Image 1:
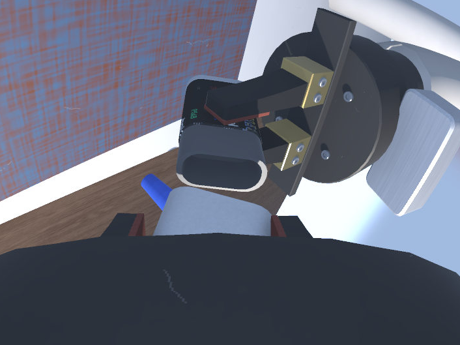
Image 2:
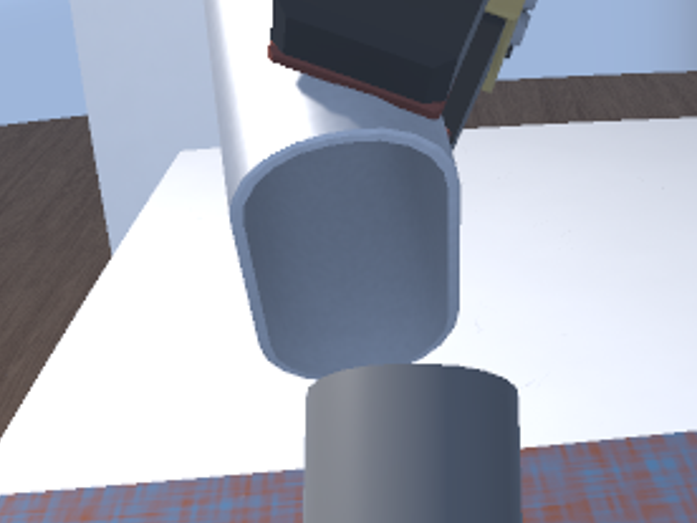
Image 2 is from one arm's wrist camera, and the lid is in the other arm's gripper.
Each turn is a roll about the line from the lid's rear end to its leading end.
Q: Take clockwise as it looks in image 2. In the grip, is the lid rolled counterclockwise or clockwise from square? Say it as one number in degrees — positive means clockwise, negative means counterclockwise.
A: -7
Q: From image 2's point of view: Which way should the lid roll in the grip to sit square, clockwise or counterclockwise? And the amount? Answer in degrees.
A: 7° clockwise
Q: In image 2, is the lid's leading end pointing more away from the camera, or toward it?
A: Toward
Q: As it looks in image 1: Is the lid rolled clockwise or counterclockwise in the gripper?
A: Clockwise
